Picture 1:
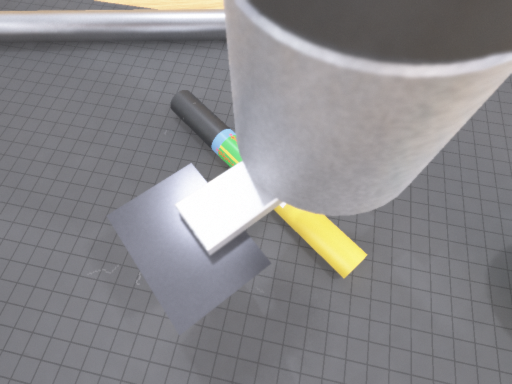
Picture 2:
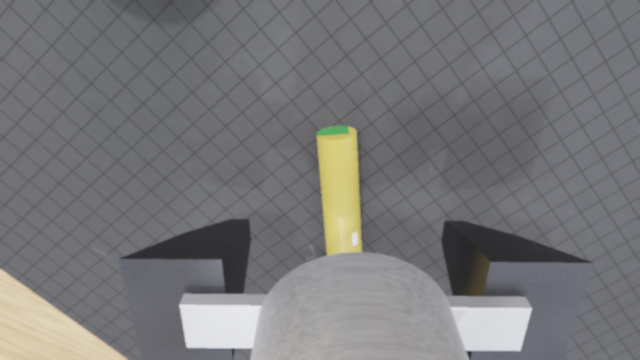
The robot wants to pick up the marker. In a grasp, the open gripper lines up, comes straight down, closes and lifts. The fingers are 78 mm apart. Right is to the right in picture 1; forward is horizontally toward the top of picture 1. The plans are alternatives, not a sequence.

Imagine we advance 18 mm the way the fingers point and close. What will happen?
It's held firmly, and lifts cleanly.

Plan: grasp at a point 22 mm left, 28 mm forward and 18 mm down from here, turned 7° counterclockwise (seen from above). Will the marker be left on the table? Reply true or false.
false

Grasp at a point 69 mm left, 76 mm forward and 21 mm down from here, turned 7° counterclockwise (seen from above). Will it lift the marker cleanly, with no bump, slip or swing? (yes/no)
yes

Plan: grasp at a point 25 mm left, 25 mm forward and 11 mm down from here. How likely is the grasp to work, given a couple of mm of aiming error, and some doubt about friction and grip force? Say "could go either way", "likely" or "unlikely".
could go either way

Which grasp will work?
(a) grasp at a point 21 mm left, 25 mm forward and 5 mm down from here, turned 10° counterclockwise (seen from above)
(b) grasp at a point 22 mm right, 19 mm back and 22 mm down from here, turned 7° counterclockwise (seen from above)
(b)

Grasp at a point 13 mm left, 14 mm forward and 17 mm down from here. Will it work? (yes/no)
yes

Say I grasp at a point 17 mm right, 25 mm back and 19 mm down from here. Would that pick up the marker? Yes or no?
Yes
